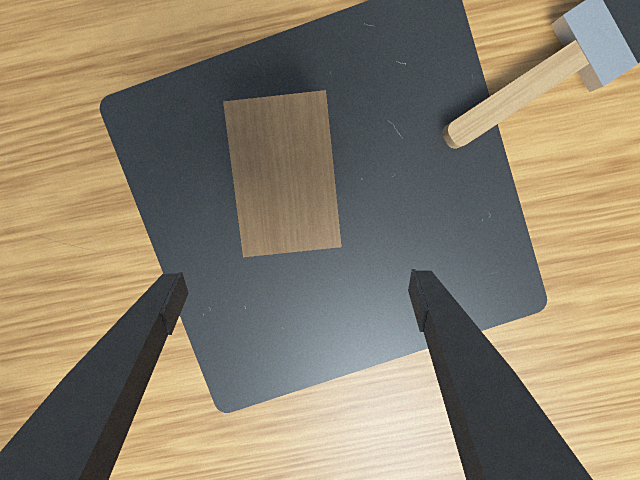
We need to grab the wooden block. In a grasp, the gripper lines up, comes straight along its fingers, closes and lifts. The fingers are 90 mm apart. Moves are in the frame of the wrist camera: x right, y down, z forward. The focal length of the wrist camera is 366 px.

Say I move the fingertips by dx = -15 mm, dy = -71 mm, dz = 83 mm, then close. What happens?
It's held firmly, and lifts cleanly.

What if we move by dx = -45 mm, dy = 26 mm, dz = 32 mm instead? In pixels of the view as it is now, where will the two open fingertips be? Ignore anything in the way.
(118, 327) and (301, 325)

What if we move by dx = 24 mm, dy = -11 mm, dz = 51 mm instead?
(263, 250) and (429, 248)

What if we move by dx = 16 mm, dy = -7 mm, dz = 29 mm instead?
(241, 260) and (428, 257)

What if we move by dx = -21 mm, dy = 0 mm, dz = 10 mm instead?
(145, 279) and (354, 277)

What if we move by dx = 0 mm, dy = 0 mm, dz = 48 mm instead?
(218, 271) and (387, 269)

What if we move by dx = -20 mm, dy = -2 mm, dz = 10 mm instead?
(147, 274) and (357, 271)

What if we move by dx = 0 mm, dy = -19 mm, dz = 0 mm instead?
(185, 234) and (409, 231)

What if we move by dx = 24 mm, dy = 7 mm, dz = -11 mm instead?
(239, 304) and (481, 301)
